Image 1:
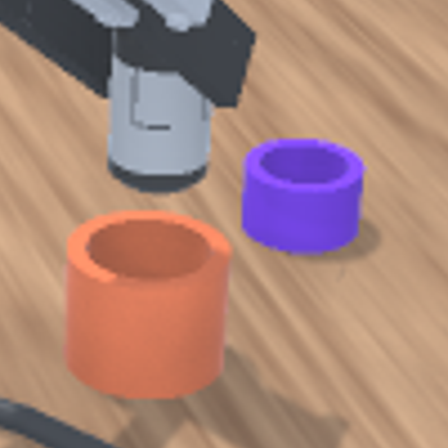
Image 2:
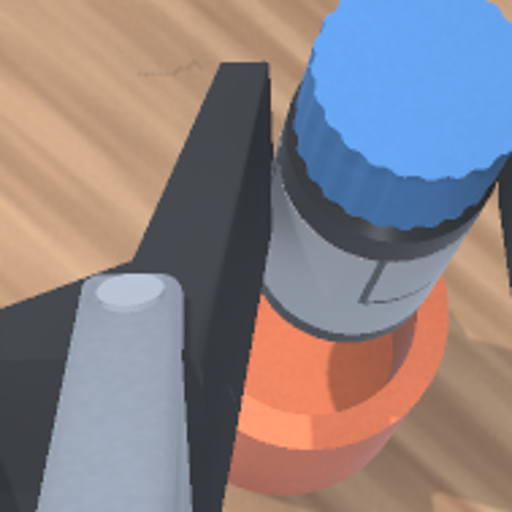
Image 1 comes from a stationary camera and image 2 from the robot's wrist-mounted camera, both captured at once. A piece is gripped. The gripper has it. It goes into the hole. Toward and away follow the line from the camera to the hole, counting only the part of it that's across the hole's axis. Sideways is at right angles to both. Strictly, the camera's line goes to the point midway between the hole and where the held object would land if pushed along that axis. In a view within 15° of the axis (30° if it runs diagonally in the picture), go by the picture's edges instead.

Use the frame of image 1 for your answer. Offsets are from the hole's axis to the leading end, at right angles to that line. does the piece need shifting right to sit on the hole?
no
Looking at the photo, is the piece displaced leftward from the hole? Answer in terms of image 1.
No
